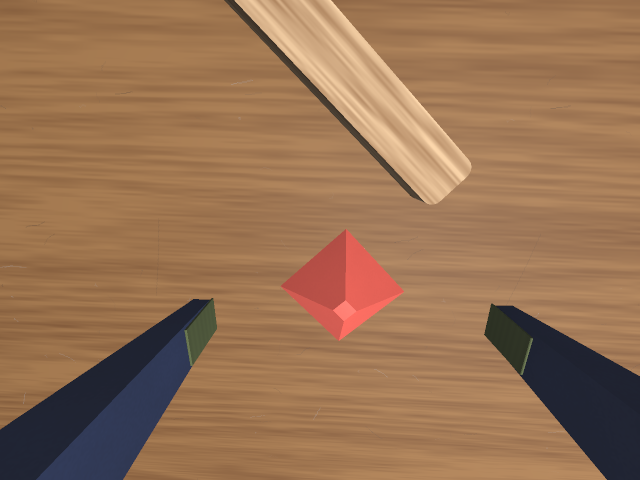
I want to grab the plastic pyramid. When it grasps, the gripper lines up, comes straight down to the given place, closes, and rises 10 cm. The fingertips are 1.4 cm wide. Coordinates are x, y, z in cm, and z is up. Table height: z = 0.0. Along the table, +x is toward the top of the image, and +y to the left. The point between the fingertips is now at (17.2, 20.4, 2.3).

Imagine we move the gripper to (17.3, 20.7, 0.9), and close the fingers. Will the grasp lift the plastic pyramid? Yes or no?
No

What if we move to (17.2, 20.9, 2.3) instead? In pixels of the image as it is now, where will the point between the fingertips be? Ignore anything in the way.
(336, 316)

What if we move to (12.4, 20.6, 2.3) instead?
(341, 407)

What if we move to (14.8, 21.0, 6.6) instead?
(336, 479)

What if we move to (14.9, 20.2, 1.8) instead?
(351, 353)

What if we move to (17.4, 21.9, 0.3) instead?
(313, 287)
